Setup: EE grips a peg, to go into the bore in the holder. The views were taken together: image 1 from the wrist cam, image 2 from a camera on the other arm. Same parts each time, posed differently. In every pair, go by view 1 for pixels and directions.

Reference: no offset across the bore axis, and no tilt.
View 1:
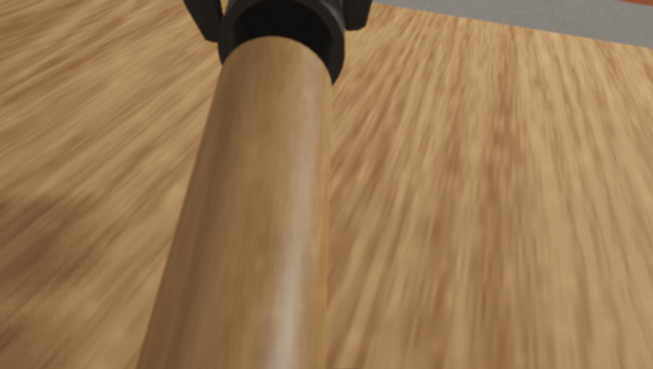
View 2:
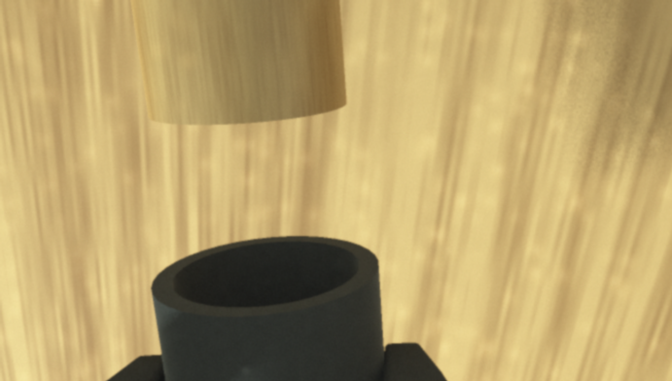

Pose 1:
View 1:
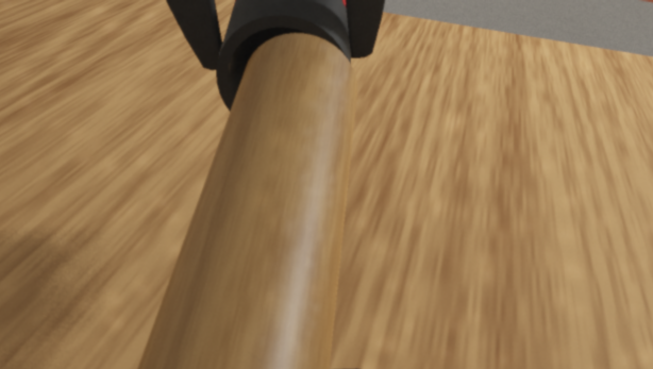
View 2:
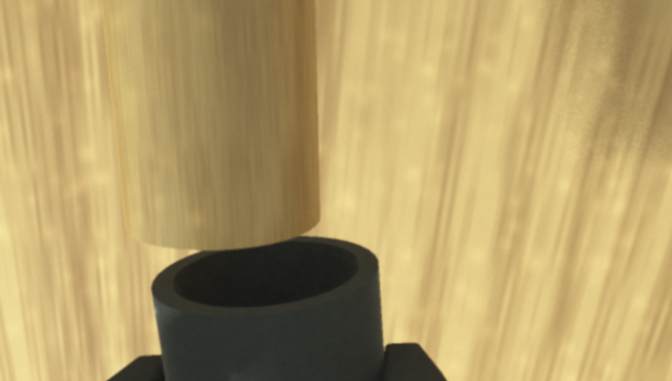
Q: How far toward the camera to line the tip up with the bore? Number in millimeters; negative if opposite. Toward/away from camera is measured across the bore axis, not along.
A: -3.4
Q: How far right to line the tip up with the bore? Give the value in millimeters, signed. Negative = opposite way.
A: -4.7
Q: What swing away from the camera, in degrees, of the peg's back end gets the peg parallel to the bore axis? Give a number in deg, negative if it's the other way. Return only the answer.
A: -1
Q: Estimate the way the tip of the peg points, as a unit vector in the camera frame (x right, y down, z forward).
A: [0.01, -0.61, 0.79]

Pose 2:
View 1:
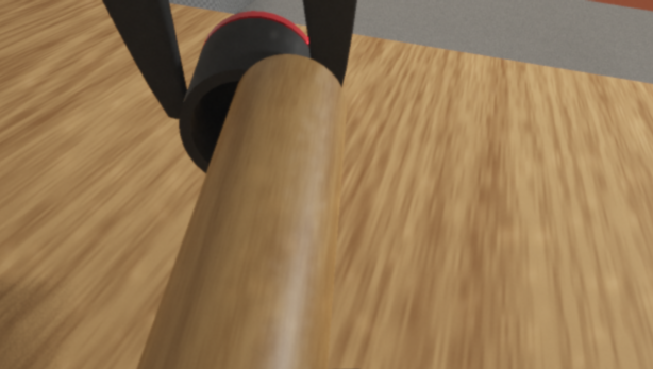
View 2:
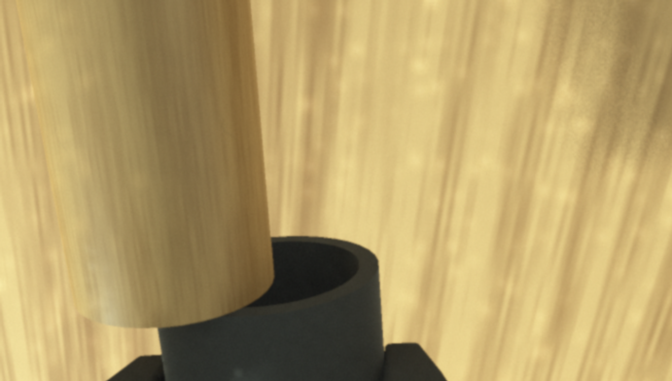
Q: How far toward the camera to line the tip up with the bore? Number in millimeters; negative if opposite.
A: -10.2
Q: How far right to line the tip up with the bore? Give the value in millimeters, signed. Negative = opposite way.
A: -10.6
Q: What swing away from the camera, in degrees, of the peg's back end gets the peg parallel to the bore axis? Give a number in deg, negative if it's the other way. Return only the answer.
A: 2
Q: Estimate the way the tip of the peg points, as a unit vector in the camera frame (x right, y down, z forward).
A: [-0.02, -0.57, 0.82]

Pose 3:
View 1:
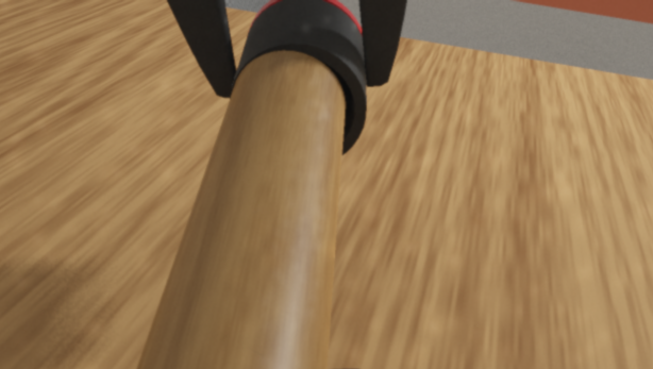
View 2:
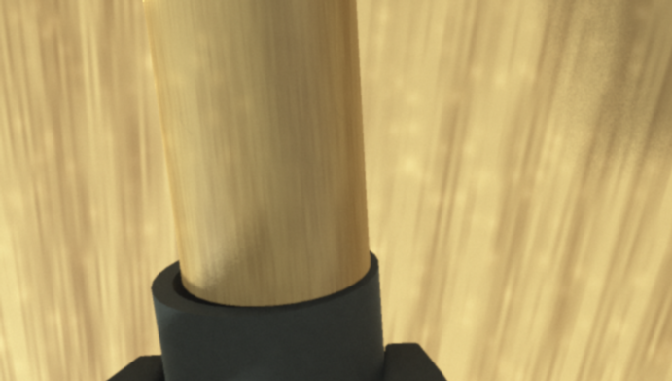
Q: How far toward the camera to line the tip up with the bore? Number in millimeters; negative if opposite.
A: -1.6
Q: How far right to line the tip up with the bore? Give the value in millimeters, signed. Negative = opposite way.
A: 2.7
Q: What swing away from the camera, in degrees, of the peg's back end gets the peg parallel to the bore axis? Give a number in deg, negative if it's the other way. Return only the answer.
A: 1
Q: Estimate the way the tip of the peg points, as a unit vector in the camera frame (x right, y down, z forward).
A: [-0.02, -0.57, 0.82]

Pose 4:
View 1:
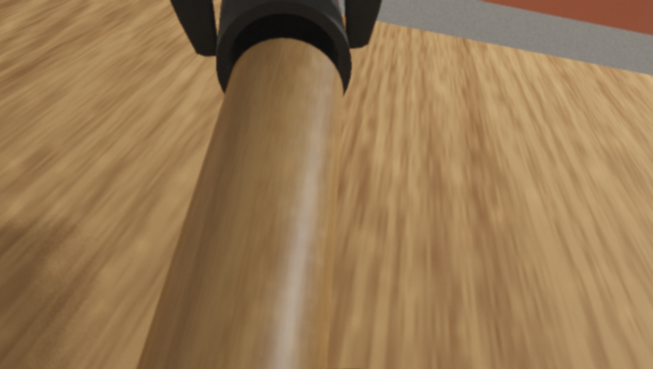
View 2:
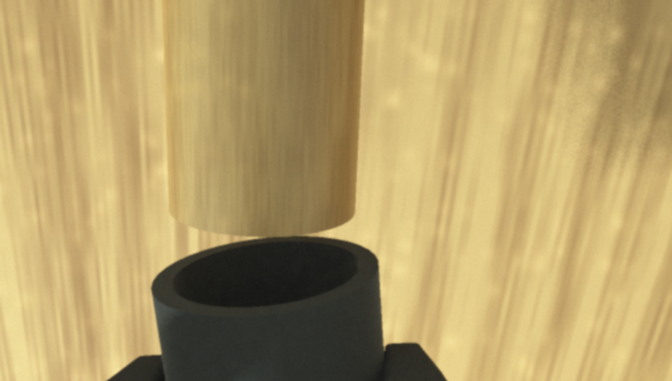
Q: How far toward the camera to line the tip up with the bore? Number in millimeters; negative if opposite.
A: 2.5
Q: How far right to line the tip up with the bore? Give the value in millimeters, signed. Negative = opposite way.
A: 0.0
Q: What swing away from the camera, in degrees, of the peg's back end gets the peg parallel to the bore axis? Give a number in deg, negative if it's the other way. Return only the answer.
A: 0
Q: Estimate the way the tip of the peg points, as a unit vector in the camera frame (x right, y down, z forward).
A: [-0.03, -0.60, 0.80]
